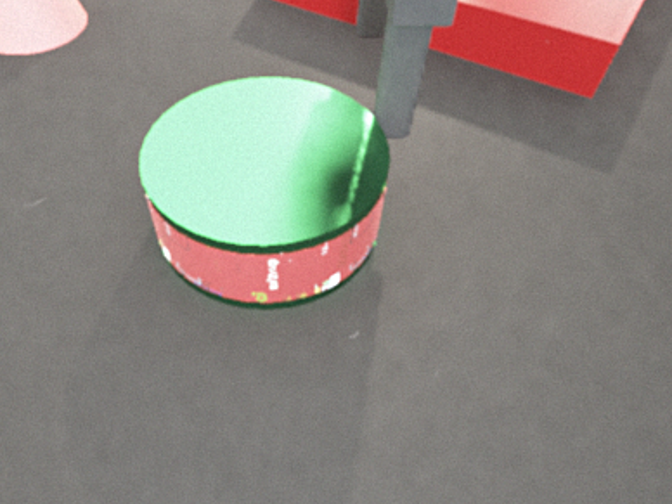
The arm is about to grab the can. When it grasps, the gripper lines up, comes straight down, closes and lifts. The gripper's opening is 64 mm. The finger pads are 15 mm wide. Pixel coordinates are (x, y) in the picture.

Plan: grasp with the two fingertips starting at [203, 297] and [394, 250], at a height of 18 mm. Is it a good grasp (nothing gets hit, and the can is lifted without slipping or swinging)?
No.
